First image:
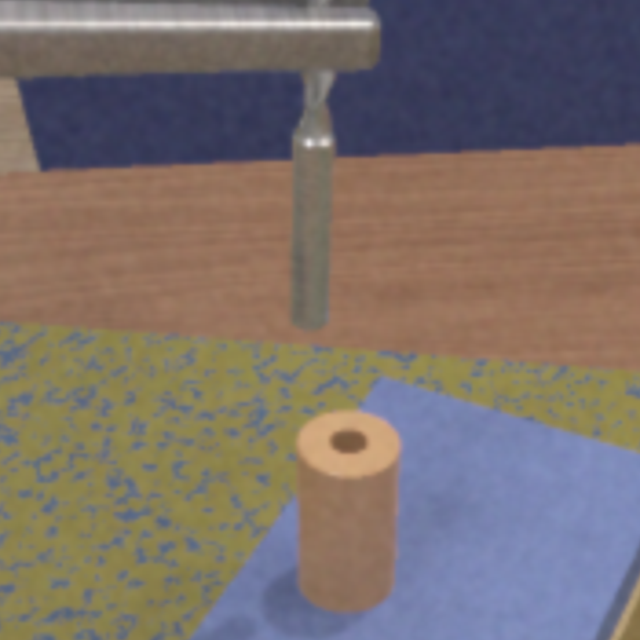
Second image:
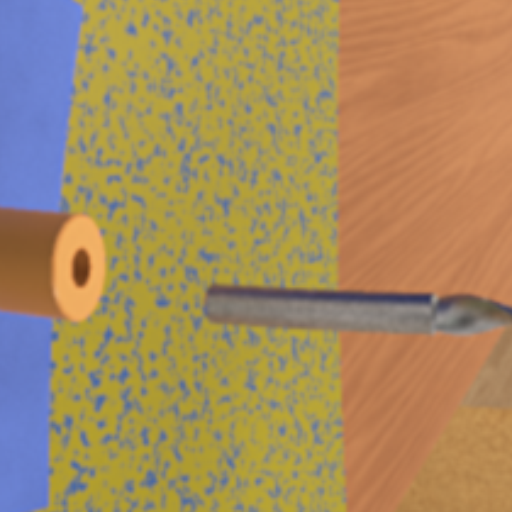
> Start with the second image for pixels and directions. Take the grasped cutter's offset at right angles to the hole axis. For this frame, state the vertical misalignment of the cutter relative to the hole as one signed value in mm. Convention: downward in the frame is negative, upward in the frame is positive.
-3 mm
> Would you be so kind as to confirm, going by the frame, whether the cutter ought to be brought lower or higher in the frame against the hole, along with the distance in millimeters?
Higher, 3 mm
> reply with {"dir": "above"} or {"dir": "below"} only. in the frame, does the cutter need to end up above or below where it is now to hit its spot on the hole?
{"dir": "above"}
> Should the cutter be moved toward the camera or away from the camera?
away from the camera
